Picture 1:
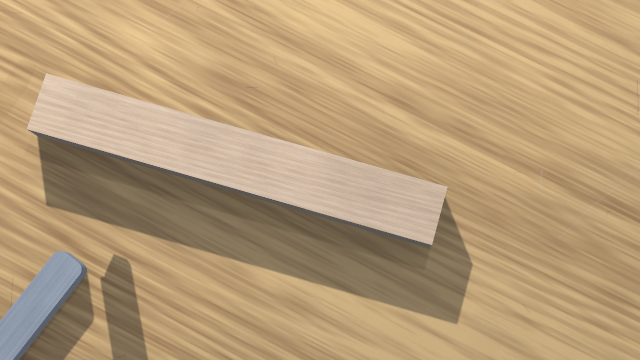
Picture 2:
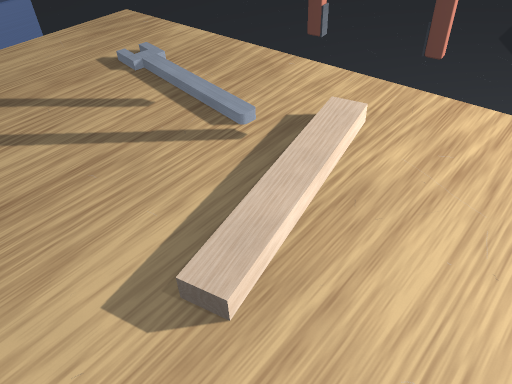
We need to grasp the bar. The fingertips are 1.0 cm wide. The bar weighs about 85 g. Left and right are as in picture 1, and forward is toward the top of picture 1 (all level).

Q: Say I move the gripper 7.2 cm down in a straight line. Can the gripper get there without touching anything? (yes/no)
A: no
